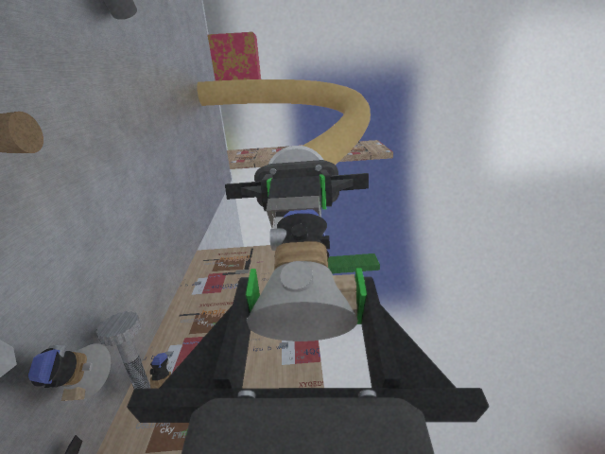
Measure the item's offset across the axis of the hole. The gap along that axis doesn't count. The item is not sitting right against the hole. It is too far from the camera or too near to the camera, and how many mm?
Too near to the camera, by 10.6 mm.
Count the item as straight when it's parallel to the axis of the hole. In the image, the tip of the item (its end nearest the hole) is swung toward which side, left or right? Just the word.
left
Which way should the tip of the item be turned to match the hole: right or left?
Right
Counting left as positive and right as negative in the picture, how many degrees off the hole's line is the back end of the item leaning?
-2.3°
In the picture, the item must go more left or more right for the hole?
More left
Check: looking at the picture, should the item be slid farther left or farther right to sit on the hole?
Farther left
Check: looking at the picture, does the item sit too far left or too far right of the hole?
Too far right
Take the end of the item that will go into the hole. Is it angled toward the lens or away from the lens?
Away from the lens
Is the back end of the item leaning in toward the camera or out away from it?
toward
